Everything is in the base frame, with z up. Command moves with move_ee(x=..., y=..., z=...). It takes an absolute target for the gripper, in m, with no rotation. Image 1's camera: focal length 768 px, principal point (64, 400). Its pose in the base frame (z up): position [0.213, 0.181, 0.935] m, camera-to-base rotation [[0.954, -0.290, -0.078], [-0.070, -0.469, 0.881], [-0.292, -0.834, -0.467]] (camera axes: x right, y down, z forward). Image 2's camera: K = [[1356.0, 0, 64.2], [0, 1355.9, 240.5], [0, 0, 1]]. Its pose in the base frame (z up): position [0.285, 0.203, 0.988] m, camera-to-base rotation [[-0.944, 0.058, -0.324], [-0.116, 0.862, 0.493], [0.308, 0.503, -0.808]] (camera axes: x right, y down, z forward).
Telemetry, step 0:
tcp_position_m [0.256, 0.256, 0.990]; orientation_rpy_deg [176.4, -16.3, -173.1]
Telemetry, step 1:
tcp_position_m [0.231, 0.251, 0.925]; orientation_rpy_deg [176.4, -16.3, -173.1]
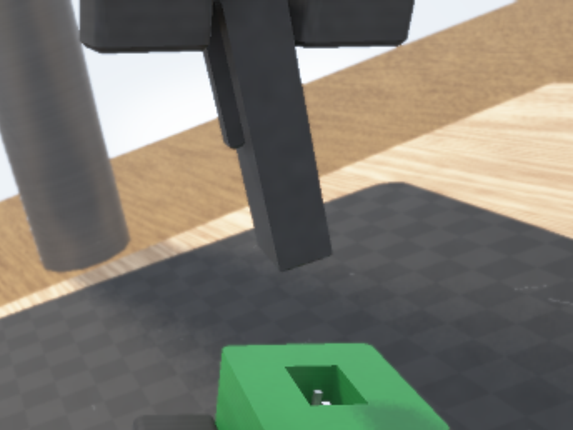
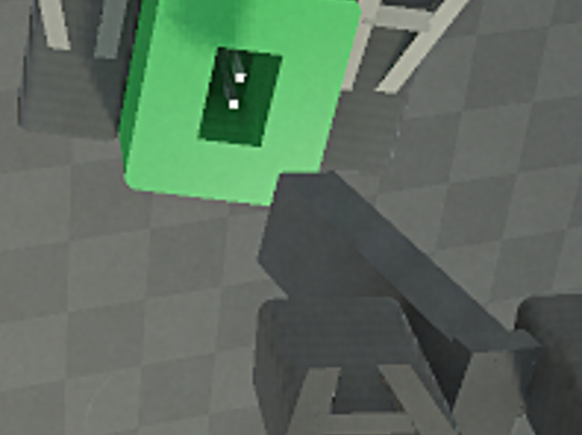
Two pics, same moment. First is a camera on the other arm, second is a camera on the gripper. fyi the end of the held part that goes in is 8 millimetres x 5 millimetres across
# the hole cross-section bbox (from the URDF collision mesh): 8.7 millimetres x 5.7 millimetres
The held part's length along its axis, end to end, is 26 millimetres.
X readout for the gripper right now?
0.231 m

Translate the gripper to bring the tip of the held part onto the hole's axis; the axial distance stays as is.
move_ee(x=0.234, y=0.247, z=0.924)

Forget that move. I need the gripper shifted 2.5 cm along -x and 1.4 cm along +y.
move_ee(x=0.206, y=0.265, z=0.925)
